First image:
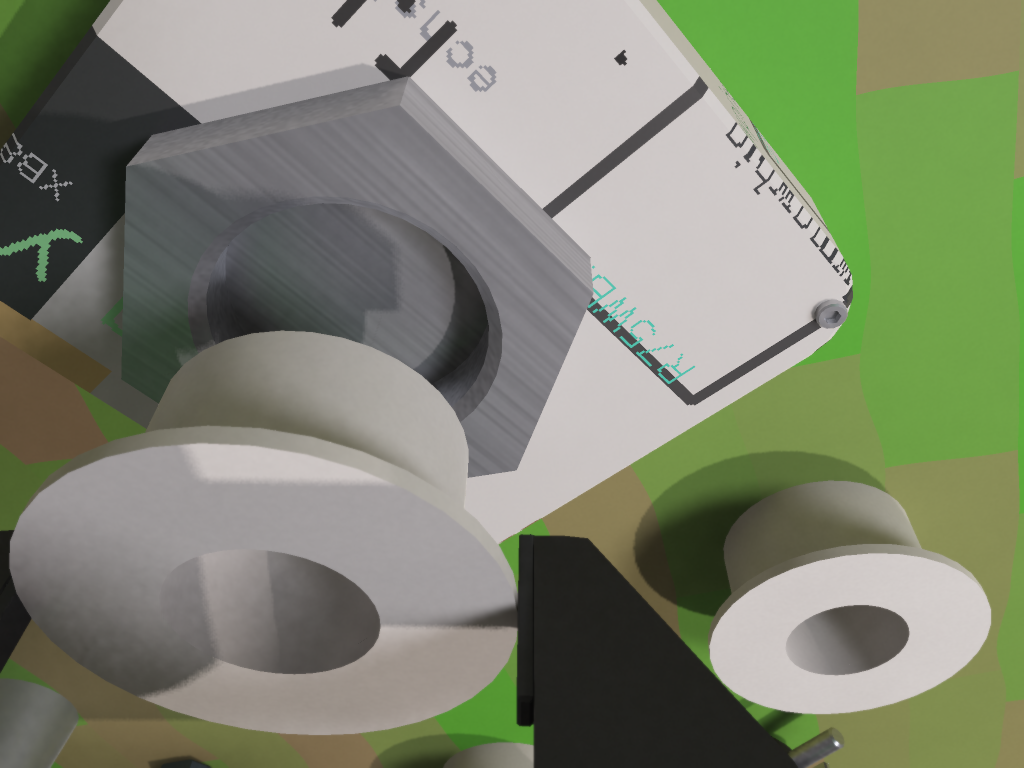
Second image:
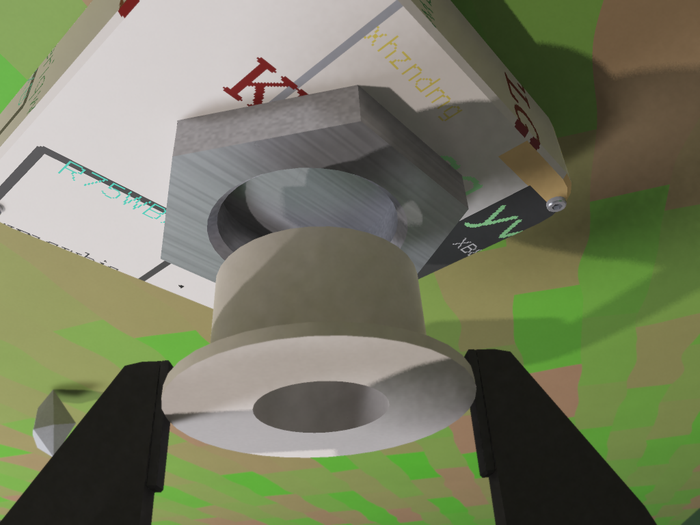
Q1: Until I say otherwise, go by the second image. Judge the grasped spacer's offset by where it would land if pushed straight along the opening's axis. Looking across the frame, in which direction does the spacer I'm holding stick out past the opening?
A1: To the right.
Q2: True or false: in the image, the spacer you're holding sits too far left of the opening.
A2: False
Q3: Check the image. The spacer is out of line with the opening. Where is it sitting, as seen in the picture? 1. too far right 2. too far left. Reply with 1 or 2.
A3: 1
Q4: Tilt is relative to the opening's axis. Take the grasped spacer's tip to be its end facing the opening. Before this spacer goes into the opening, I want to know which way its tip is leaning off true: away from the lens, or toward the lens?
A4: Away from the lens
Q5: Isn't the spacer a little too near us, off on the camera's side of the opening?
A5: Yes
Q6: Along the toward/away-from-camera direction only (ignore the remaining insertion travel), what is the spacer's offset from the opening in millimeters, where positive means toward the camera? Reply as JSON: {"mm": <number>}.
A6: {"mm": 5.0}
